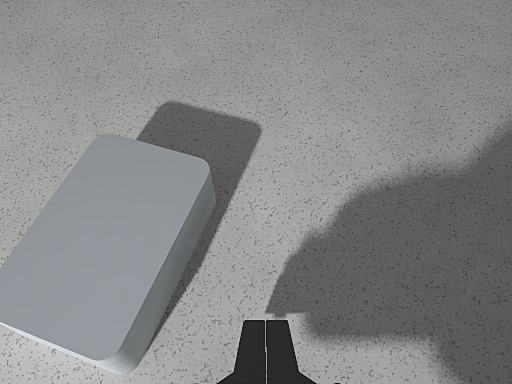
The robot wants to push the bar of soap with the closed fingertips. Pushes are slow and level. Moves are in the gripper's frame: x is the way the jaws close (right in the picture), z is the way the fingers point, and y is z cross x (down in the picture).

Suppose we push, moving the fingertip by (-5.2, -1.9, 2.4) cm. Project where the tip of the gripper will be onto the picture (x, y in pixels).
(137, 254)

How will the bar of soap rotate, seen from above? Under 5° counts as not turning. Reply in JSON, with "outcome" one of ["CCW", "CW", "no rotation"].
{"outcome": "no rotation"}

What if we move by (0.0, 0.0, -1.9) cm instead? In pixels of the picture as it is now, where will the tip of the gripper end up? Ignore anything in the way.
(266, 368)

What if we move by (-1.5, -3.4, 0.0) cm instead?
(222, 246)
